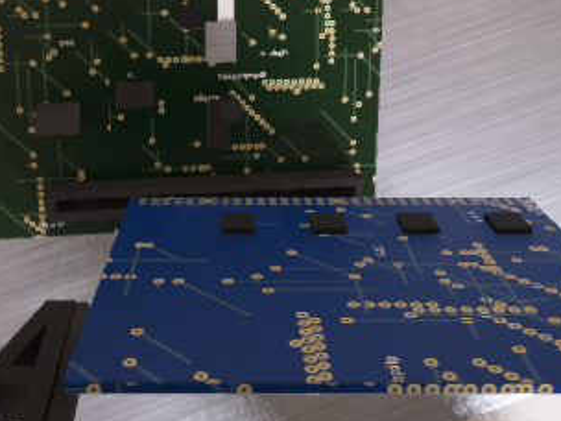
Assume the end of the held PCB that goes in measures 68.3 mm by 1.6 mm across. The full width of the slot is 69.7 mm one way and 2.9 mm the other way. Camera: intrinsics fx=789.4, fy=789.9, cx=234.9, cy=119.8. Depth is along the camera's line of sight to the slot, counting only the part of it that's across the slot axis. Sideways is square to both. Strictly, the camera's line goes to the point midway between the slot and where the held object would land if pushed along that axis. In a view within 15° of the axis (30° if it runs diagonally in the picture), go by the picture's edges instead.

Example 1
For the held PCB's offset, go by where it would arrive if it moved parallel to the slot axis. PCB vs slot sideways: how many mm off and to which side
20.5 mm, right

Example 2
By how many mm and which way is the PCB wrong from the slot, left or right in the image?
20.5 mm right

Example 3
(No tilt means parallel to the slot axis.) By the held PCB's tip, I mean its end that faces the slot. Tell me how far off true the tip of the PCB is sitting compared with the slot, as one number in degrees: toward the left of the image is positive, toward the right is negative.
-8°

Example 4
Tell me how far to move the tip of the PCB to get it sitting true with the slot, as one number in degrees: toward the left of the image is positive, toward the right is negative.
8°

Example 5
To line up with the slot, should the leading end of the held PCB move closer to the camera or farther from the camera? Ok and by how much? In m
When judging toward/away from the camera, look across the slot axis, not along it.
Farther, 0.0060 m

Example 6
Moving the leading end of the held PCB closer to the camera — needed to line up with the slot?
No
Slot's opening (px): (209, 199)
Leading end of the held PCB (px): (329, 201)
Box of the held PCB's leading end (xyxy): [138, 196, 520, 205]
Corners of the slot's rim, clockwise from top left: (56, 200), (354, 186), (354, 198), (57, 213)
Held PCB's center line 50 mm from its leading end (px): (381, 359)
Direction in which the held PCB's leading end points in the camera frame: [0.00, -0.25, 0.97]
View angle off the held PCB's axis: 21 degrees
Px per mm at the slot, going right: 4.3
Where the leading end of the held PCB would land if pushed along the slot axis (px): (275, 134)
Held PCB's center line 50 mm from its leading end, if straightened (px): (446, 345)
